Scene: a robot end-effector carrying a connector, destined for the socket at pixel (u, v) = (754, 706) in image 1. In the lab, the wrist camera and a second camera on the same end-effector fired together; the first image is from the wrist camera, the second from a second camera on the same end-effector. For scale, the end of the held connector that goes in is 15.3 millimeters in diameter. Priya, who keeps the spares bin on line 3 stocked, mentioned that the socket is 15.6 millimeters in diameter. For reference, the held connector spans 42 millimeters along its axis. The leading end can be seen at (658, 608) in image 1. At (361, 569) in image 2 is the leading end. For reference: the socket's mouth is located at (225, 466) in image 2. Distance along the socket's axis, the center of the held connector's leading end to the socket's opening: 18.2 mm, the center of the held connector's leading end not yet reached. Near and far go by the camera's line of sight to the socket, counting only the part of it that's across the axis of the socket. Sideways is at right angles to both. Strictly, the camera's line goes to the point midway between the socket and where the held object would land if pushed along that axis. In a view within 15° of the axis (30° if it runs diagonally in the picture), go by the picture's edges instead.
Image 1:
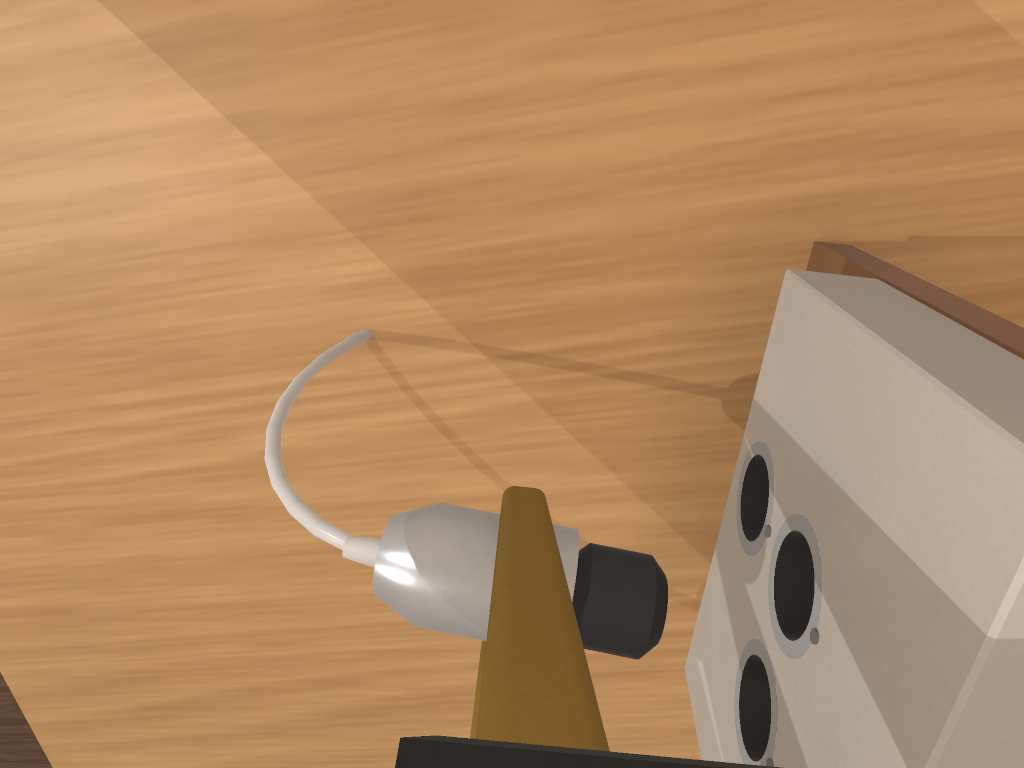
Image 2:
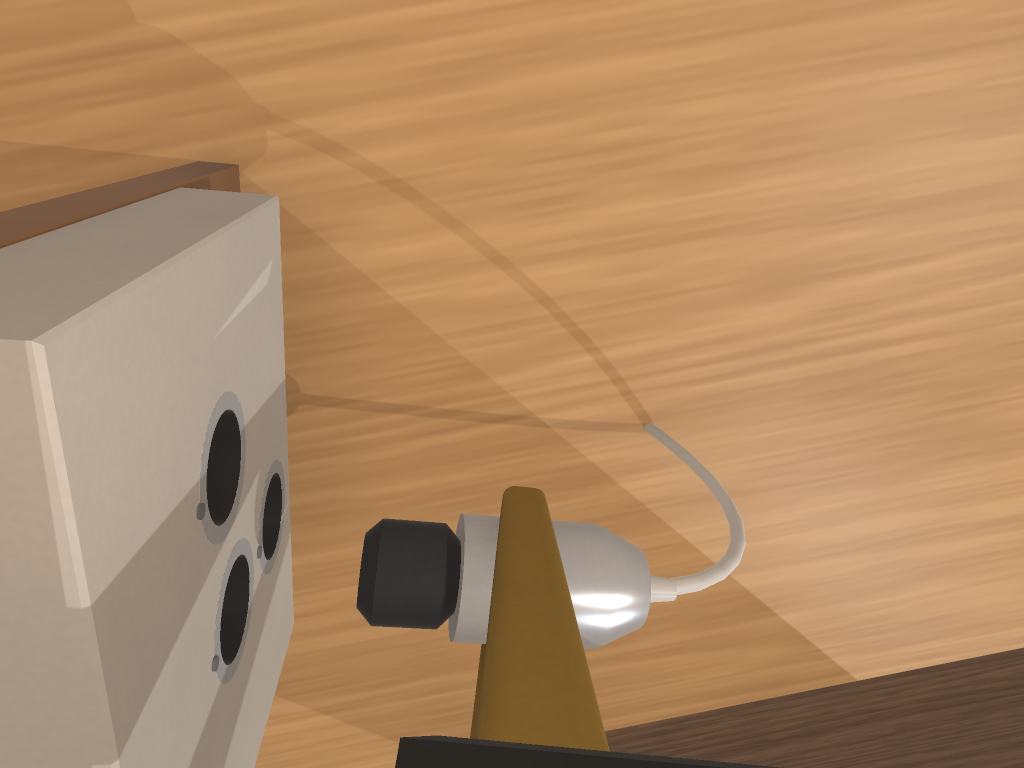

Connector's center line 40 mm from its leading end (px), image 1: (399, 557)
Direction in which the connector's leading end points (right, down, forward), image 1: [0.98, 0.19, -0.03]
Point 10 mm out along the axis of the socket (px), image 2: (301, 469)
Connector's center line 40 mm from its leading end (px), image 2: (621, 586)
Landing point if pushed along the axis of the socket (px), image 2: (232, 568)
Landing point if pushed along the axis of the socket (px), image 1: (780, 626)

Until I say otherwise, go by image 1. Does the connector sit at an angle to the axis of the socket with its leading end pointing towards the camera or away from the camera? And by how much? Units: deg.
Away, 2°

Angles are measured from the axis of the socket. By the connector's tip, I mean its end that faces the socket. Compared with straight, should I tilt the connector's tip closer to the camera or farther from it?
Closer to the camera.

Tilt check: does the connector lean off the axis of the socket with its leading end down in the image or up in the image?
Down

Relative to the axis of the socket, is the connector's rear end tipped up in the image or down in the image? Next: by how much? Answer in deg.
Up, 3°

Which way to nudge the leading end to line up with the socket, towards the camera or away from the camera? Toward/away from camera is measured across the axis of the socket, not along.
Away

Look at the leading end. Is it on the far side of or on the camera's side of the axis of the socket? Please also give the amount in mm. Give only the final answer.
Camera's side, 11.3 mm

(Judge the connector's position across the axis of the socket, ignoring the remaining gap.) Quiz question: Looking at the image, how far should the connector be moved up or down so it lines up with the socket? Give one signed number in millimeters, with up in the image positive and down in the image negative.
-12.0 mm
